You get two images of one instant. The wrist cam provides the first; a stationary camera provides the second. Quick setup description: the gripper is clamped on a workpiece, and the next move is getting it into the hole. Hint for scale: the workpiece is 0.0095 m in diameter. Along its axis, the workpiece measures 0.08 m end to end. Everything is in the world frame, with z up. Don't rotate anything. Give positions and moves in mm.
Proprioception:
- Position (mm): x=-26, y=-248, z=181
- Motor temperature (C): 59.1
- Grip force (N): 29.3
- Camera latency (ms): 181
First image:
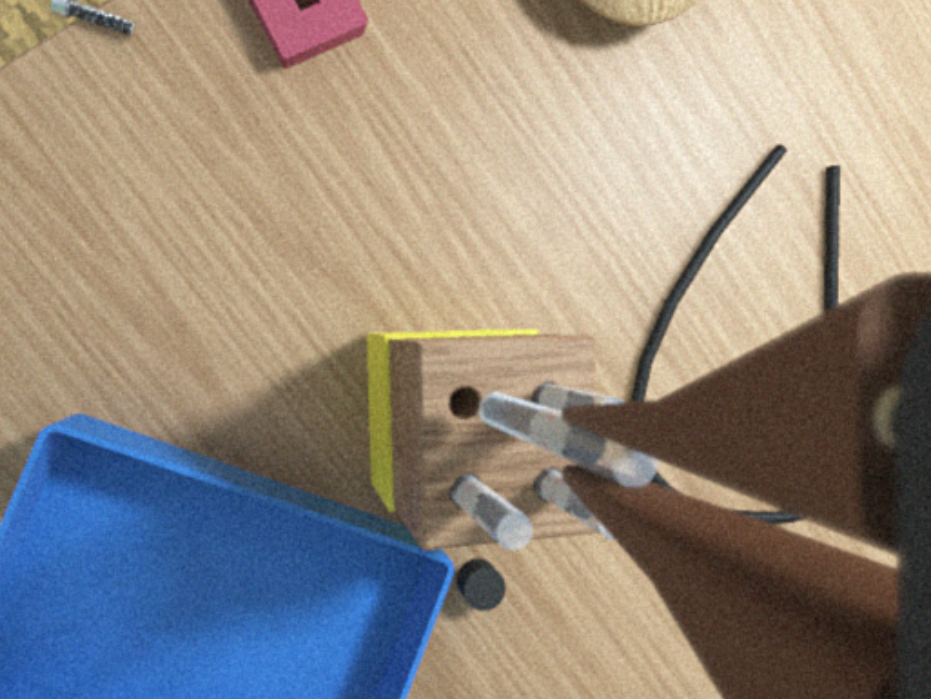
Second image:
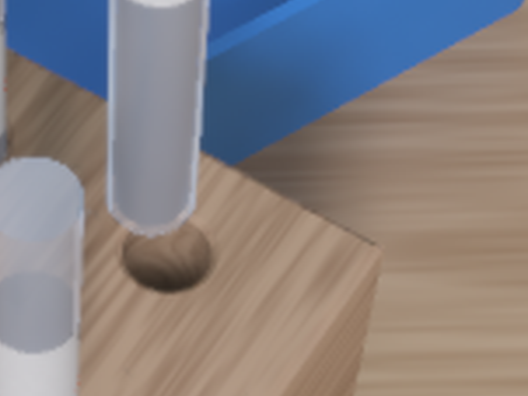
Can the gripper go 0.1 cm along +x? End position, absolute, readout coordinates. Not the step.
x=-25, y=-248, z=181
